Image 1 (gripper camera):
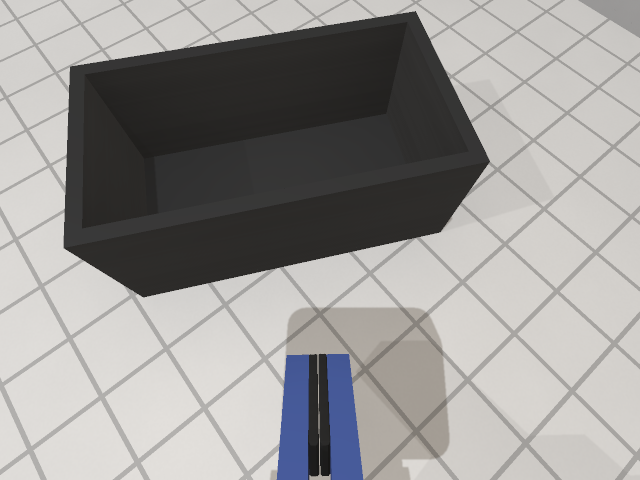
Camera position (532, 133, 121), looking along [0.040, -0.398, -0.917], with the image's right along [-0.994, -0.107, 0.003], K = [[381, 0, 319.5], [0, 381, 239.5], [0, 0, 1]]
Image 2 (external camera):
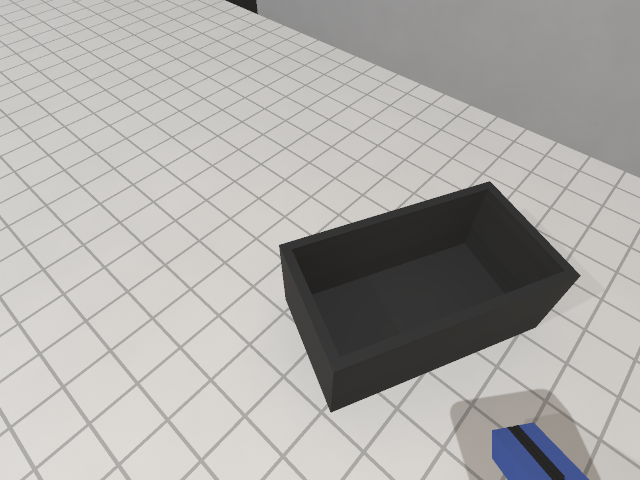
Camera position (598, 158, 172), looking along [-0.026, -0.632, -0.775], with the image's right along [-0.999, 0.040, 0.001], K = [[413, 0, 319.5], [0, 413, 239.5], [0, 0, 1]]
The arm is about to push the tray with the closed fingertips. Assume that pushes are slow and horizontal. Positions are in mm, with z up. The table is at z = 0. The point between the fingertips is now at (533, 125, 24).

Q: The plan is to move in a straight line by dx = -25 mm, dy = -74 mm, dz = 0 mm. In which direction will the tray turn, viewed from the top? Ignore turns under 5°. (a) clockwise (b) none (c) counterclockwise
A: c

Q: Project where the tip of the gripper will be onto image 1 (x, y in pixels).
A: (422, 133)

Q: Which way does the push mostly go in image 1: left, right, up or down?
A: up

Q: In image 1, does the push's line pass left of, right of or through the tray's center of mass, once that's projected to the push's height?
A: Right of it
